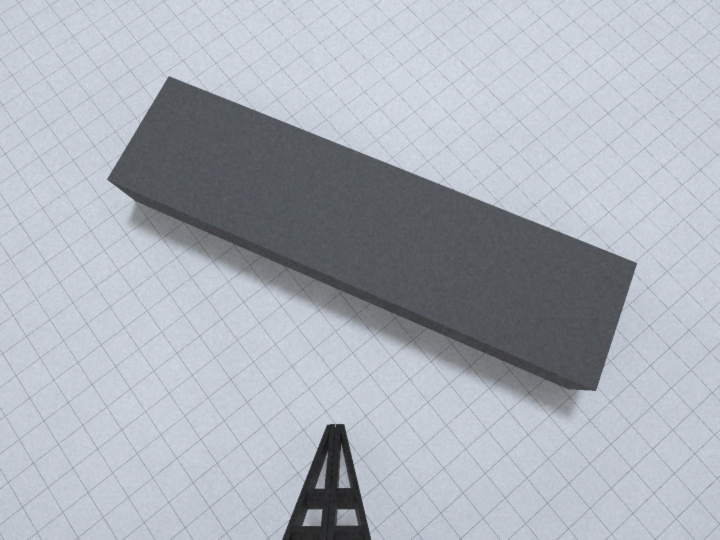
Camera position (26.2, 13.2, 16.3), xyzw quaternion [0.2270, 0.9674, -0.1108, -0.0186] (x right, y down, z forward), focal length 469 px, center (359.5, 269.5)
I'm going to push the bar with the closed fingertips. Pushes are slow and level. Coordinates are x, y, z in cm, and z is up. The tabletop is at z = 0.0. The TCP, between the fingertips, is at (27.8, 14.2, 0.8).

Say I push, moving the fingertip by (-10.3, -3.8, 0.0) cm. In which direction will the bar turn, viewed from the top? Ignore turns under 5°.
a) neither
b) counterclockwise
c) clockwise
b

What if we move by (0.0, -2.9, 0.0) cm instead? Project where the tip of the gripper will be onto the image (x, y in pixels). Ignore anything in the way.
(298, 348)

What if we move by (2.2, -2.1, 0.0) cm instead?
(246, 401)

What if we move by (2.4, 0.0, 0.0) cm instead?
(265, 467)
